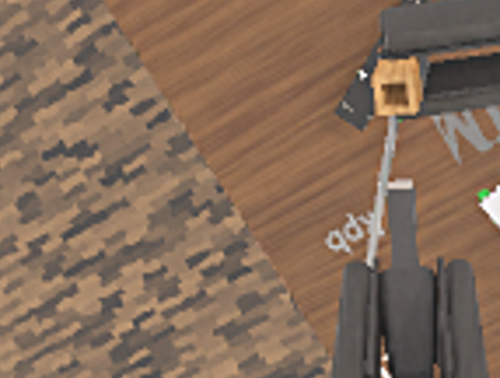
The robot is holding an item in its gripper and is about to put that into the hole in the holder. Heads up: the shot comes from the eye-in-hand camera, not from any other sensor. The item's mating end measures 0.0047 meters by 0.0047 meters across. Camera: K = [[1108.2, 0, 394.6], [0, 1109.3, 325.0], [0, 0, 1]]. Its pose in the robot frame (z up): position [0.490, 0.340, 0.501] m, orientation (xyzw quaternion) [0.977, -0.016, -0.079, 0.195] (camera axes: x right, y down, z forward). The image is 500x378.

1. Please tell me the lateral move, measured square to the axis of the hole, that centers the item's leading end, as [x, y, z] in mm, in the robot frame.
[-3.8, 7.8, 1.9]
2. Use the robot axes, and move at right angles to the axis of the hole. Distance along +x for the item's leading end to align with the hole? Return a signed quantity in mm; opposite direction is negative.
-3.8
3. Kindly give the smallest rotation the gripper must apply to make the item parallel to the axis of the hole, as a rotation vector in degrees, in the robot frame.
[3, -9, -2]
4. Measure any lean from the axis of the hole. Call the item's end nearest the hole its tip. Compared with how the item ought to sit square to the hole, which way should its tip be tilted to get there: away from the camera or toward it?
Toward it
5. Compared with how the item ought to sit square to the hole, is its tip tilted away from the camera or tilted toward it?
Away from the camera
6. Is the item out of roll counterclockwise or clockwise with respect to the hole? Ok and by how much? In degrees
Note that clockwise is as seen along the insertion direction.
Can't tell exactly from this view: somewhere between 33° clockwise and 7° counterclockwise. A closer look or another angle would help.
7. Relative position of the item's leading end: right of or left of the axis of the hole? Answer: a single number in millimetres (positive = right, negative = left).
6.3
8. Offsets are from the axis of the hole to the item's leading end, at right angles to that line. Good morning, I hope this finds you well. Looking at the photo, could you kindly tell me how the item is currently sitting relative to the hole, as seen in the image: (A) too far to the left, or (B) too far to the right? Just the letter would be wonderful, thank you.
B
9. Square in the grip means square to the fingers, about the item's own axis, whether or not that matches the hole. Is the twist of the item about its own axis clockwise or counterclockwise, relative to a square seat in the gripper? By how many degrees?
Hard to tell from this view: somewhere between 28° clockwise and 12° counterclockwise. I'd look again from closer, or from another side.
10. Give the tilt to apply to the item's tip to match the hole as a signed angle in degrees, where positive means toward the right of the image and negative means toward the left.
+8°
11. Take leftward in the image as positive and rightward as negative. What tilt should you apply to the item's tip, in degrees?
-8°
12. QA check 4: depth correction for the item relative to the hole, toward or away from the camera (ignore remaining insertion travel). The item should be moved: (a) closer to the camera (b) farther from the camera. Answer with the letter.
a
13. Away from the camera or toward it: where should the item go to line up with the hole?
Toward it
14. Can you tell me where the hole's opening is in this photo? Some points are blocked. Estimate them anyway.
[395, 95]
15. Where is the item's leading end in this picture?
[400, 189]
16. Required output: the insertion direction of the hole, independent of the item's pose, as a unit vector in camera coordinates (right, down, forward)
[0.13, -0.59, 0.80]
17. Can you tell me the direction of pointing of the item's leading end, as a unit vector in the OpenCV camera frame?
[-0.02, -0.54, 0.84]
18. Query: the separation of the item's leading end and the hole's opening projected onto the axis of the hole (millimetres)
26.0 mm
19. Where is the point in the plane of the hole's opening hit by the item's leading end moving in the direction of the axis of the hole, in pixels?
[416, 129]
